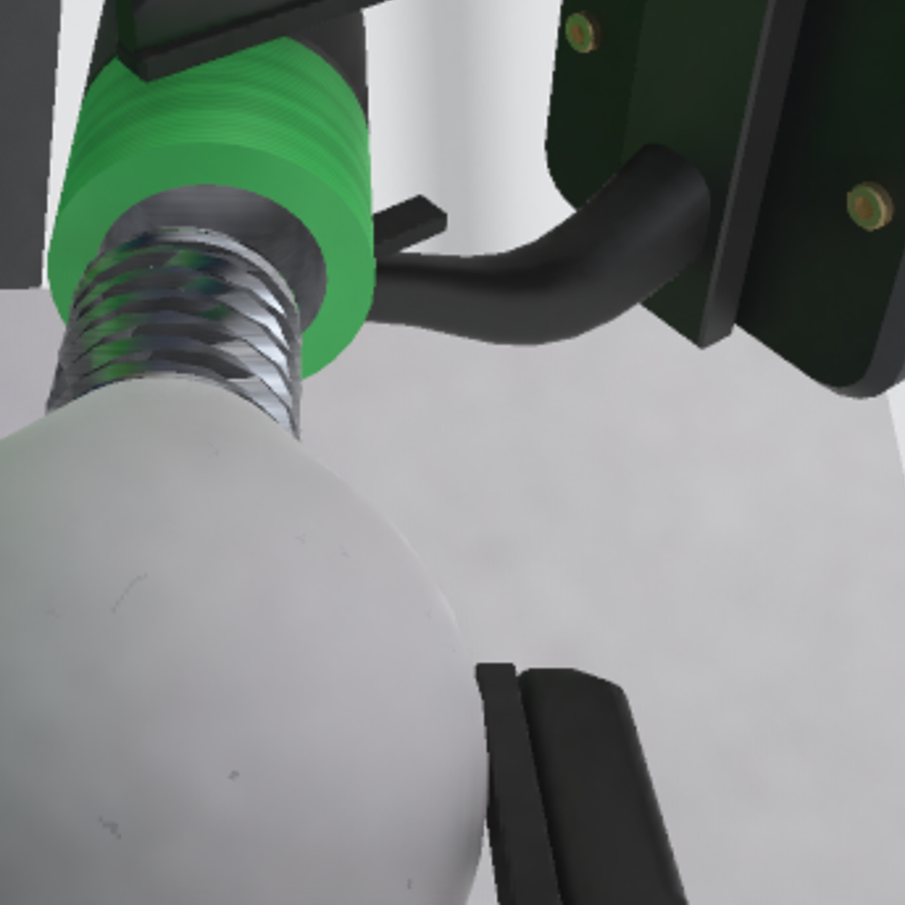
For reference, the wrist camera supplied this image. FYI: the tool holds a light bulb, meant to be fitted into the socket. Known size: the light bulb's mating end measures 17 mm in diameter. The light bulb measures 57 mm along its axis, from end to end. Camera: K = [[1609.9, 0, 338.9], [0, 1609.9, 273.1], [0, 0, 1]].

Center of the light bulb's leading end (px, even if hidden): (186,316)
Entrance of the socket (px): (211,279)
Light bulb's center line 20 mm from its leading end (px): (163,513)
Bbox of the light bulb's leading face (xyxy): [79, 229, 292, 397]
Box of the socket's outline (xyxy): [95, 185, 326, 365]
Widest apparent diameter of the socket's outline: 232 px
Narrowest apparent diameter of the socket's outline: 180 px
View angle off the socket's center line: 39 deg
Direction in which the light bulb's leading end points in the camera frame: [-0.01, -0.59, 0.81]

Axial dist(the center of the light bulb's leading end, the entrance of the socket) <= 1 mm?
No
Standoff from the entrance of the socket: 10.9 mm
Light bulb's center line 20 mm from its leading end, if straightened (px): (164,521)
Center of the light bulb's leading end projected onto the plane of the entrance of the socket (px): (196,226)

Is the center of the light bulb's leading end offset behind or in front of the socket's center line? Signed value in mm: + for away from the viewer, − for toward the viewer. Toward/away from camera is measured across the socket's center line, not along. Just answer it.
-5.0

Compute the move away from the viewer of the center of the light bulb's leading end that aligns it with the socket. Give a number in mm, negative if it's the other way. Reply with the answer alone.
5.0

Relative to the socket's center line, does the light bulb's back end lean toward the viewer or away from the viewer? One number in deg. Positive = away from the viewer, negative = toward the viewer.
-2

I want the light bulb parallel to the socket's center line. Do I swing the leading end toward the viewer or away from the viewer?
Toward
